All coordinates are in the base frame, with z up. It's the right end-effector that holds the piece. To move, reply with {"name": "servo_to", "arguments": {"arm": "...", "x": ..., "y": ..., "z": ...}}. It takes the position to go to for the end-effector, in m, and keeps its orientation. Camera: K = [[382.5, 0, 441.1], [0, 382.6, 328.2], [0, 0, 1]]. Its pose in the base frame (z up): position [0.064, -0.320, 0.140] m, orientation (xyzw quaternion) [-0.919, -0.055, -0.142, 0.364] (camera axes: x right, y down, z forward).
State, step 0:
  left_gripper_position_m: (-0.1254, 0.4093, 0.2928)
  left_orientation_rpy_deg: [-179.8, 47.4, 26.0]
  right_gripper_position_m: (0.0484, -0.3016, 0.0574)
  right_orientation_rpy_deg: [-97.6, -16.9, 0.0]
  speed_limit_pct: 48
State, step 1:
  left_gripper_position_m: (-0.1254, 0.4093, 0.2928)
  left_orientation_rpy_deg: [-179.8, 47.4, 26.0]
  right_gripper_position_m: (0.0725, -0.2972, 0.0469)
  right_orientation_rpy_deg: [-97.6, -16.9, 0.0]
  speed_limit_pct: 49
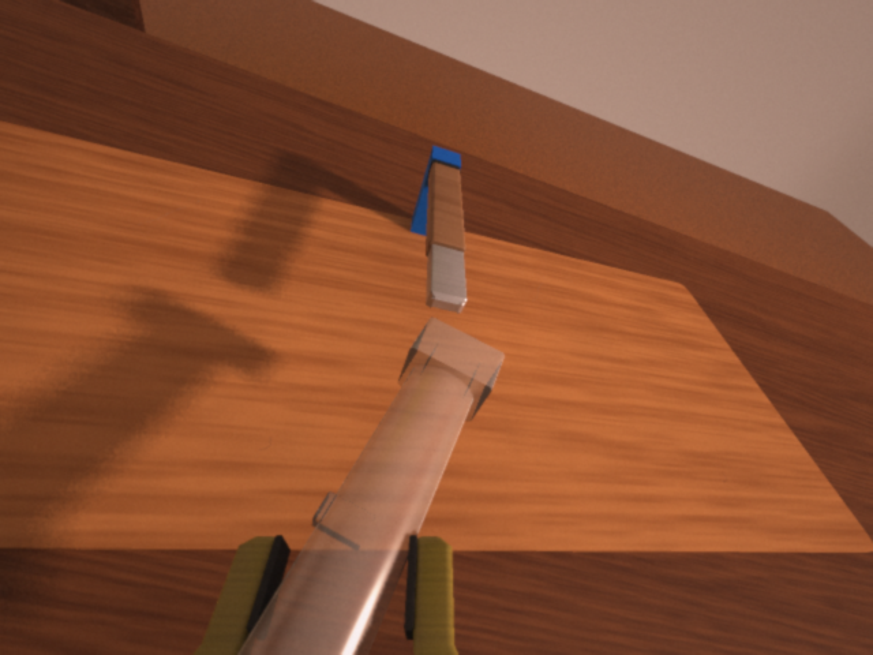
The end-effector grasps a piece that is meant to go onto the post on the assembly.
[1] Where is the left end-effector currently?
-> (-0.1254, 0.4093, 0.2928)
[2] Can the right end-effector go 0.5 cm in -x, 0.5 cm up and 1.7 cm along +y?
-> {"name": "servo_to", "arguments": {"arm": "right", "x": 0.0675, "y": -0.2802, "z": 0.0519}}
